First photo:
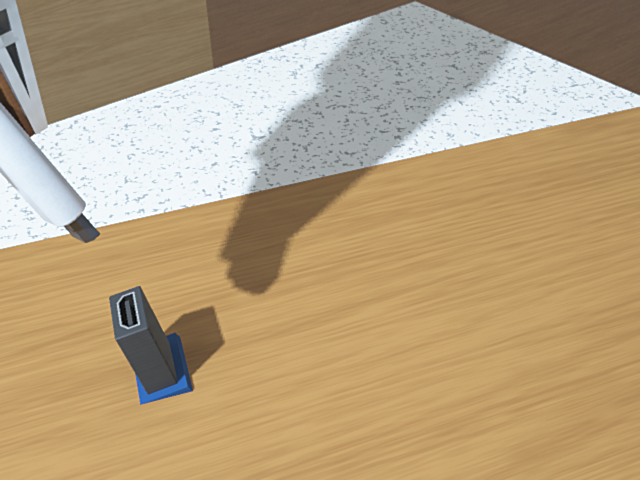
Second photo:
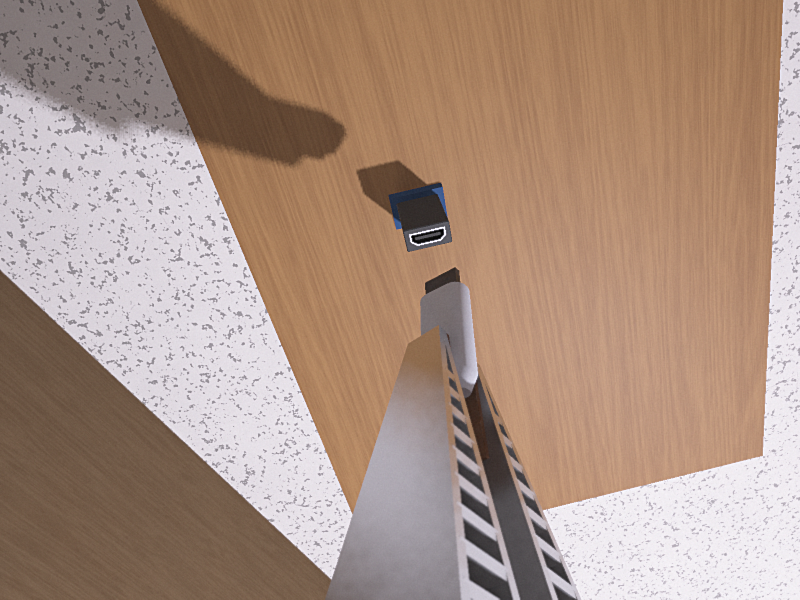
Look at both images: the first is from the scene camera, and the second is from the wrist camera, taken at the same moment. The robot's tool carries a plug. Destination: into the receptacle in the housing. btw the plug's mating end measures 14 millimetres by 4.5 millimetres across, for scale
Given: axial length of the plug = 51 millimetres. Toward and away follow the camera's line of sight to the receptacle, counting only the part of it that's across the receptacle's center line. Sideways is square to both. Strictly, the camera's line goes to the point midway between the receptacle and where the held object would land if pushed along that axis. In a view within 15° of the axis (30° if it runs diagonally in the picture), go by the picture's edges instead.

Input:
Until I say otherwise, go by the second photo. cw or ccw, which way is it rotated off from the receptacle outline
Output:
ccw
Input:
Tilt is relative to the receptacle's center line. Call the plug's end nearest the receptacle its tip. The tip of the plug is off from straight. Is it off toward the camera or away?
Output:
toward
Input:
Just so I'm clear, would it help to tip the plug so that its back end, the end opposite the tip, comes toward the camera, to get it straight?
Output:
Yes
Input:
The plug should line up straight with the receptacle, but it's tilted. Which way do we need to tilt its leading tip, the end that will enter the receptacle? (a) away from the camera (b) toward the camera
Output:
a
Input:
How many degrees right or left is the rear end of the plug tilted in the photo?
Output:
11° left.
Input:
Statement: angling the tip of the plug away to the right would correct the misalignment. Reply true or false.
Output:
false
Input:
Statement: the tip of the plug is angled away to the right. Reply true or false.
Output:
true
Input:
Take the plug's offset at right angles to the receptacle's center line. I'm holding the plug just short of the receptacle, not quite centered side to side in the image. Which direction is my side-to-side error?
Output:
Rightward.
